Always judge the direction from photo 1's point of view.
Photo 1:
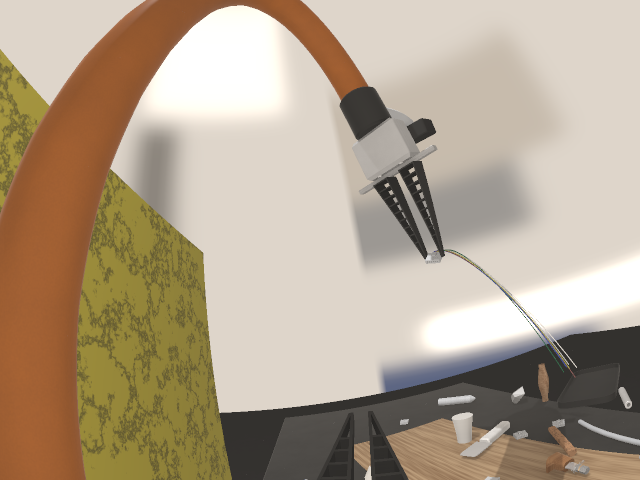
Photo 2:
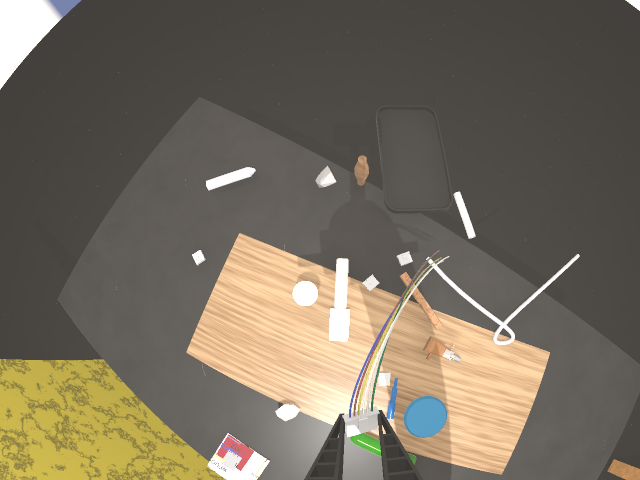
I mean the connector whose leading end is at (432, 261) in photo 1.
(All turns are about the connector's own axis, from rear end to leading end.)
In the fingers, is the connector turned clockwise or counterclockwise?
Clockwise
